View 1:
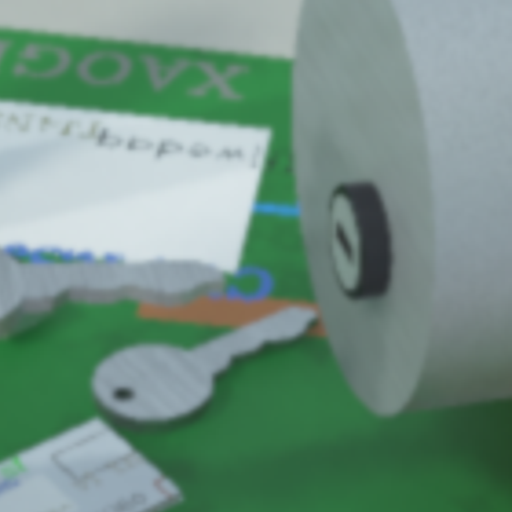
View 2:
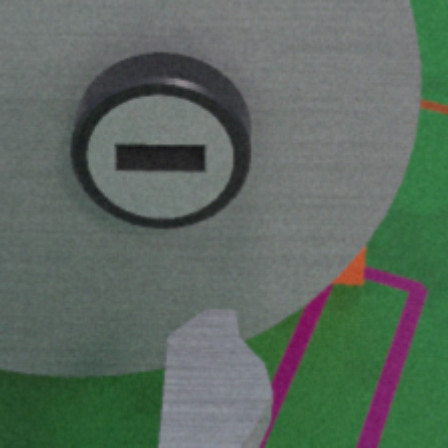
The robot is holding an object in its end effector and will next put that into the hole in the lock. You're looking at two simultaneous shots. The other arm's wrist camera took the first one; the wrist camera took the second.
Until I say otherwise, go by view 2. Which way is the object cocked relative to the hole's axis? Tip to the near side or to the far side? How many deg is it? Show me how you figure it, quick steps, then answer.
If it were straight, the object would be seen about 45° from end-on
It's seen about 39° from end-on
Its rear end leans 45 - 39 = 6° to the near side, so its tip points to the far side
So: 6° to the far side

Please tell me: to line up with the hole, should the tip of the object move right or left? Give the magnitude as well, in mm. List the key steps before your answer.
Tip at (220, 323), hole at (160, 157)
Gap along the axis ≈ 19.6 mm
Pushed straight in, it lands at (223, 159)
Its miss has a component of 63.0 px right
Scale that way ≈ 10.51 px/mm
Offset = 63.0 / 10.51 = 6.0 mm
So: 6.0 mm left
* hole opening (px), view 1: (344, 242)
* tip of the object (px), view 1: (222, 281)
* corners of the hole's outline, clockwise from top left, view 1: (337, 217), (354, 250), (352, 267), (335, 235)
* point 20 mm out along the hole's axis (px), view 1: (210, 257)
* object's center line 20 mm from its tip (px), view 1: (78, 286)
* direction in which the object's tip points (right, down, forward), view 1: [0.93, -0.02, 0.37]
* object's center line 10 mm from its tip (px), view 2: (217, 422)
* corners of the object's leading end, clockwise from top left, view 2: (205, 309), (235, 310), (235, 336), (205, 335)
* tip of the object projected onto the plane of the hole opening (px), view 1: (356, 266)

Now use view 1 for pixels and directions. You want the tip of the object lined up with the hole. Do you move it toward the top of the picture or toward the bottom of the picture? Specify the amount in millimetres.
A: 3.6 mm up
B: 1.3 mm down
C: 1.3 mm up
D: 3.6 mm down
A

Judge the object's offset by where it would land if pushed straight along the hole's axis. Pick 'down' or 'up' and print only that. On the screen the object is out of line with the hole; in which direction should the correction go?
up
